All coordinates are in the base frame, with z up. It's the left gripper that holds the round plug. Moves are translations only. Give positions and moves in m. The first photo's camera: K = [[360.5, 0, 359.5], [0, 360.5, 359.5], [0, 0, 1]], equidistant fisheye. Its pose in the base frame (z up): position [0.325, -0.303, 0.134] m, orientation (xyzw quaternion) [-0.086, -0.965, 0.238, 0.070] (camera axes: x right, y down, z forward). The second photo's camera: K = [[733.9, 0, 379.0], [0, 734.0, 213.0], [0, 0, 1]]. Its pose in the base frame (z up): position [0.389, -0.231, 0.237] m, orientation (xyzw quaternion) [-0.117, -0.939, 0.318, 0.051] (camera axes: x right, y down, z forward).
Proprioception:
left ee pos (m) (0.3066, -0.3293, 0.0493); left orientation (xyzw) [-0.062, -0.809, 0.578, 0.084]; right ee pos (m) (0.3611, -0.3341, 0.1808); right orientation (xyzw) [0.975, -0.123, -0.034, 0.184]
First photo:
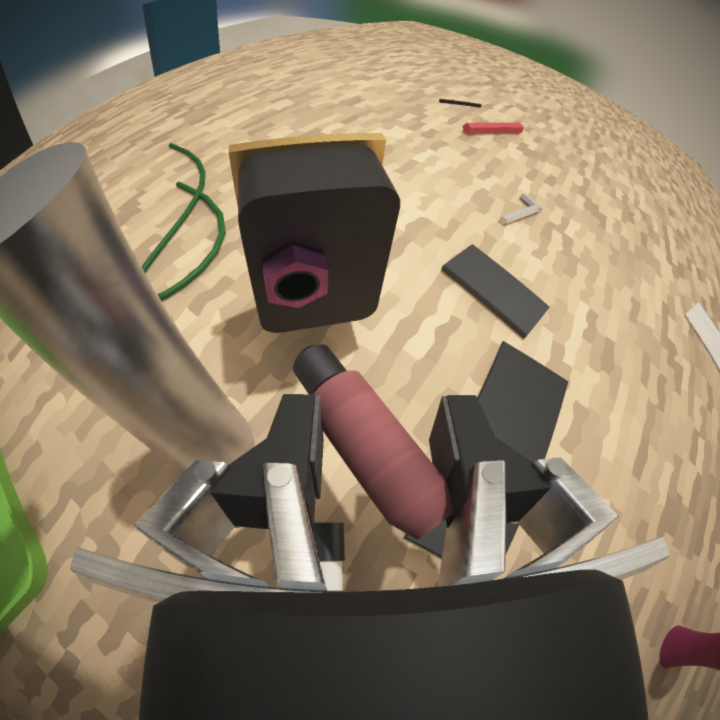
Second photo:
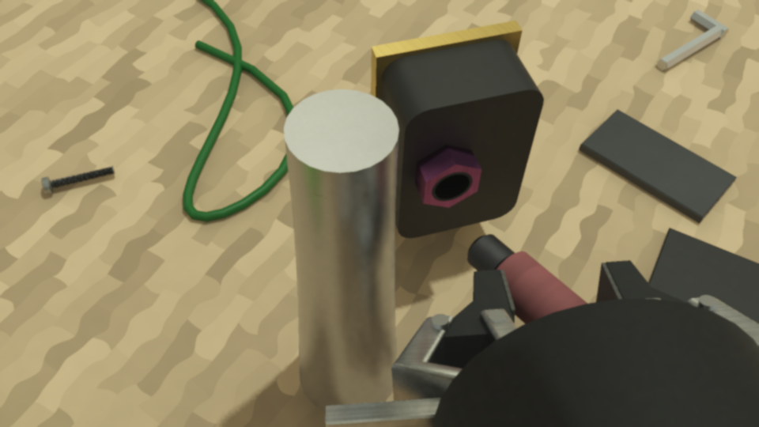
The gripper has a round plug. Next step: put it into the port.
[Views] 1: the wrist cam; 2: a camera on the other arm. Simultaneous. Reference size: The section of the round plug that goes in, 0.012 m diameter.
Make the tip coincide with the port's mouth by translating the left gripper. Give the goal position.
(0.3070, -0.3542, 0.0498)

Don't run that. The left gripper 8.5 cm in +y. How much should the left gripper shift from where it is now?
(0.0000, 0.0850, 0.0000)
